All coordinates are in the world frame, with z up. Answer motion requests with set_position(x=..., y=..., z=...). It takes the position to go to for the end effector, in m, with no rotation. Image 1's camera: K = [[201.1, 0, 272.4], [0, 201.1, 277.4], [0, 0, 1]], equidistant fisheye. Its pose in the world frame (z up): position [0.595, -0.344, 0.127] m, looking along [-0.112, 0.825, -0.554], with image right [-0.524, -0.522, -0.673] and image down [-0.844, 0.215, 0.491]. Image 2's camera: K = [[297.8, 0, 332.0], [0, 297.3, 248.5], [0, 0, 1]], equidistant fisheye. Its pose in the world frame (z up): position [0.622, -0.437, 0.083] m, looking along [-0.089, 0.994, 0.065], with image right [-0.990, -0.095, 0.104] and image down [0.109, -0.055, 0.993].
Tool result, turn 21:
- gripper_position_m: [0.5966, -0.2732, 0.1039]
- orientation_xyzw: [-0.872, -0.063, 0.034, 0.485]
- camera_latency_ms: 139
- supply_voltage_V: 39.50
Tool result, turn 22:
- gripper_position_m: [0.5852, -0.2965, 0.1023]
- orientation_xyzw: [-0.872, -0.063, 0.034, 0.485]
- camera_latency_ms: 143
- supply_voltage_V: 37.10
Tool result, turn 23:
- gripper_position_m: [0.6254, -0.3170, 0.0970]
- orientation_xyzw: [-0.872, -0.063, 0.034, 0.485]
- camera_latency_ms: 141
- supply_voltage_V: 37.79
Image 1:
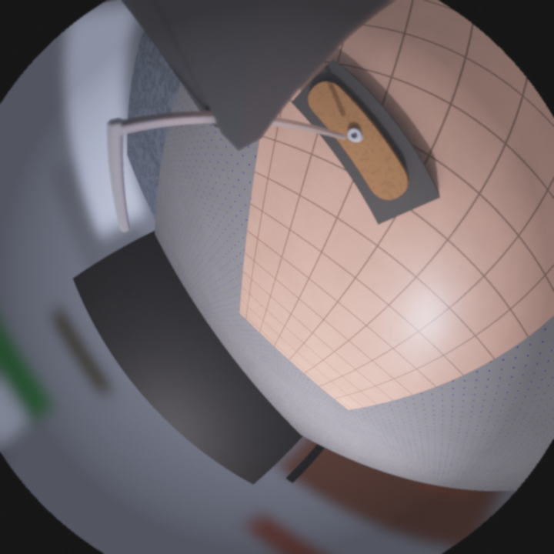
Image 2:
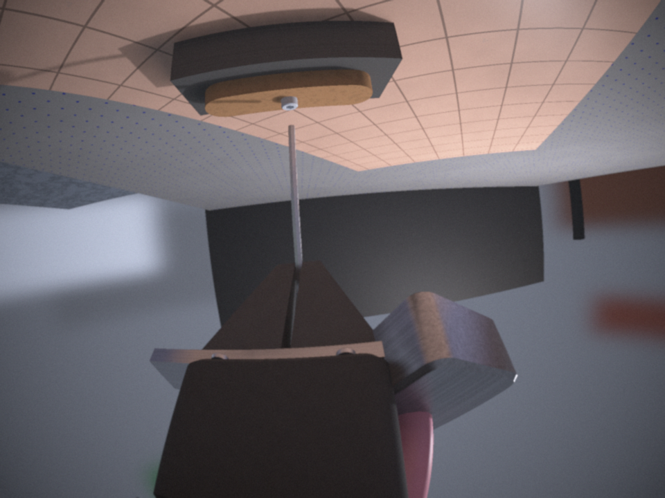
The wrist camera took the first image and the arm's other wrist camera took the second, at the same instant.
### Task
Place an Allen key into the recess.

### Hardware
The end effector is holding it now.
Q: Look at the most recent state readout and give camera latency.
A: 141 ms
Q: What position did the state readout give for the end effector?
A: [0.6254, -0.3170, 0.0970]
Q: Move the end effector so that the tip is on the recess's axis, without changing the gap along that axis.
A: set_position(x=0.6255, y=-0.3197, z=0.0970)
